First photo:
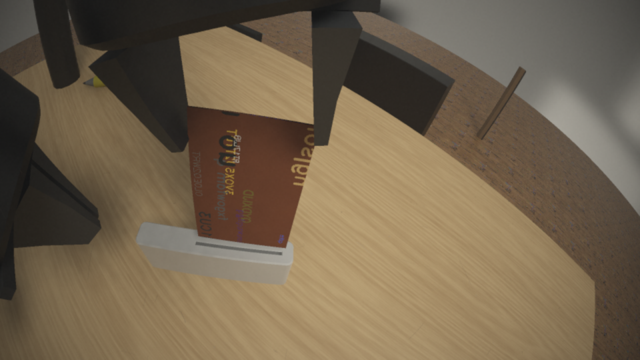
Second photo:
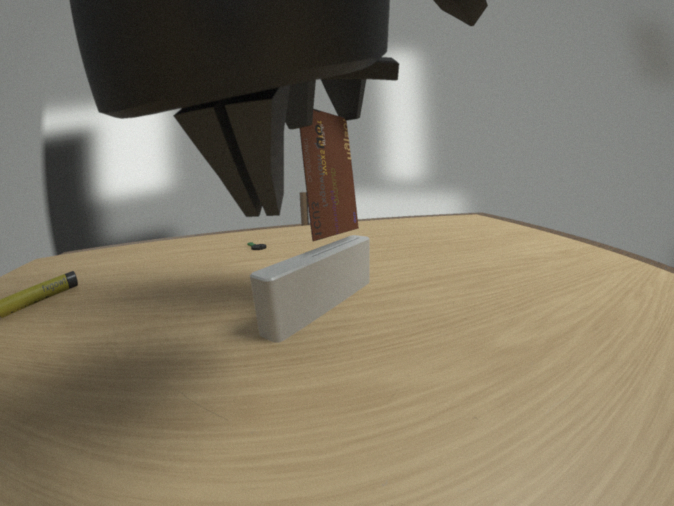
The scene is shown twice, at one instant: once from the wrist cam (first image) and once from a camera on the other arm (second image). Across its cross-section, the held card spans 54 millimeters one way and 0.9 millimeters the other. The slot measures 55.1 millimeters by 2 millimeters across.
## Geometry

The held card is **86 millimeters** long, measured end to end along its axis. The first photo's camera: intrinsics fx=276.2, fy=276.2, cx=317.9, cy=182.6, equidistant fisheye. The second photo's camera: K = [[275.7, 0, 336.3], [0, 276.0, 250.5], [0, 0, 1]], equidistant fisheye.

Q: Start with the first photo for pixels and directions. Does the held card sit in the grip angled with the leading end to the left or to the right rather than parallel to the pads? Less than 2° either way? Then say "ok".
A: Left

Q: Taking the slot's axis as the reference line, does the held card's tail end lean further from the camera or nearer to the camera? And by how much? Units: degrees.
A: 6° further

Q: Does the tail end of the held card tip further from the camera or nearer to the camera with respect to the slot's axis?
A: Further

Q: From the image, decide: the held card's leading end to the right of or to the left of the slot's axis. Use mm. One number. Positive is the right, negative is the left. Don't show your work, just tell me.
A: 2.5

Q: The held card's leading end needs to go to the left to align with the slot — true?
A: Yes

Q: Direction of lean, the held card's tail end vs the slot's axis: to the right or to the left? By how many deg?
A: 3° right

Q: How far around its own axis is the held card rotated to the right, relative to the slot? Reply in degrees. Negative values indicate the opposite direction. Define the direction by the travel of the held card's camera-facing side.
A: 0
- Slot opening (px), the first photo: (238, 248)
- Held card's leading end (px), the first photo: (241, 242)
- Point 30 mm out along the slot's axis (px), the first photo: (236, 222)
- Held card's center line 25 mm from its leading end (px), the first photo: (243, 216)
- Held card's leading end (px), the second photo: (338, 234)
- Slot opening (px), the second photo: (337, 245)
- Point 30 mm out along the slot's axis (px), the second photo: (335, 201)
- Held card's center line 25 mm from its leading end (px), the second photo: (334, 197)
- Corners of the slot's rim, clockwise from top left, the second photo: (310, 255), (356, 237), (358, 237), (313, 256)
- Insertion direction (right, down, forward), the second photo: [0.04, 0.96, 0.27]
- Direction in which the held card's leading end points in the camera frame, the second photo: [0.11, 0.98, 0.18]
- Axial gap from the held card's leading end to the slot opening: 7.5 mm
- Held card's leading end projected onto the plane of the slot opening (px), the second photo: (338, 244)
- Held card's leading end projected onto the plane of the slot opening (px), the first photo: (241, 248)

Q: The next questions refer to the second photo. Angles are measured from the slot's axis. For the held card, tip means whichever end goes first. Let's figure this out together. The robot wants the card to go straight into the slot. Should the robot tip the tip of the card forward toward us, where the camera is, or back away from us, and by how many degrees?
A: Back away from us, 5 degrees.

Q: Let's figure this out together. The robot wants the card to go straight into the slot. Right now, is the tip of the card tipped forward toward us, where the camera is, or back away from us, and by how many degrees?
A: Forward toward us, 5 degrees.
